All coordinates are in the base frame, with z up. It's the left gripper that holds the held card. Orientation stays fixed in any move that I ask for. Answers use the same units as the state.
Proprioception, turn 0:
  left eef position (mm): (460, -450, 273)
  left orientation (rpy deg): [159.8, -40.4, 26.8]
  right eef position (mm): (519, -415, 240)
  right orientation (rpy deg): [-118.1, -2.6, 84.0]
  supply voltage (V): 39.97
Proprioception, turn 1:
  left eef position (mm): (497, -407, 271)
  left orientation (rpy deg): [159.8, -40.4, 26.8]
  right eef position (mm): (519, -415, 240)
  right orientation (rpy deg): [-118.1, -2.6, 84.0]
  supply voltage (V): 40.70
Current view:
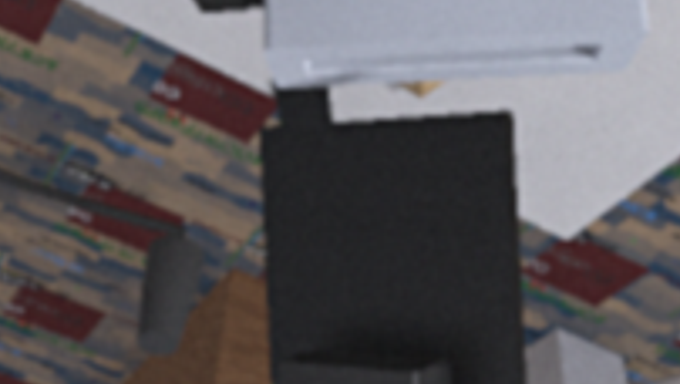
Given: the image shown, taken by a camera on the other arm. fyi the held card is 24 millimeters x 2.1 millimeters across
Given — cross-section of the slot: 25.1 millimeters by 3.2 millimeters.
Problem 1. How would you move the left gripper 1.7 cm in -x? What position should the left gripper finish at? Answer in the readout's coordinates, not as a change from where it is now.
(480, -407, 271)
